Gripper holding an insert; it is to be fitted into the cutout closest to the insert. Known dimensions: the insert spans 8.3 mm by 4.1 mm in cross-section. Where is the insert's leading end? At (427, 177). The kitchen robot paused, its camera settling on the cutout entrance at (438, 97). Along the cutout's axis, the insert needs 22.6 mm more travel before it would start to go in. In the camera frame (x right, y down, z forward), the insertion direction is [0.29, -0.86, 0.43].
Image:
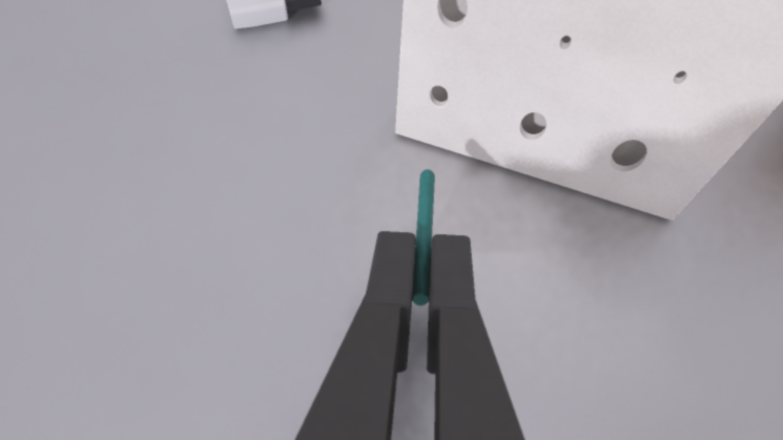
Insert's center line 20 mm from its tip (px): (423, 243)
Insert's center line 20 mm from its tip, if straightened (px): (403, 241)
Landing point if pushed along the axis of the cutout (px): (451, 111)

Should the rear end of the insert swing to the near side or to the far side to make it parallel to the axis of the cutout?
Far side

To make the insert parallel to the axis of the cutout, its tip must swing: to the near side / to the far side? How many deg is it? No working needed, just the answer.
4.0 deg to the near side

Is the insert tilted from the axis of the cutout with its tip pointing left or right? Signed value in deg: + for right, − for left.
-14.4

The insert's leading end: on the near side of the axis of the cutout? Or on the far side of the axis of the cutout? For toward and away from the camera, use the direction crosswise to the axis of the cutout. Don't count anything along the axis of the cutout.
Far side

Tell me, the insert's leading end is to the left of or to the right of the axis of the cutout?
Right

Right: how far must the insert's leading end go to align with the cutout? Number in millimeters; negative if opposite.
-4.8

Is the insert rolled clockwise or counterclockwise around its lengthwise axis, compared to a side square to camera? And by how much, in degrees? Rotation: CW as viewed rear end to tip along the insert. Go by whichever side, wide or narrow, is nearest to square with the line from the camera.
0.0 deg
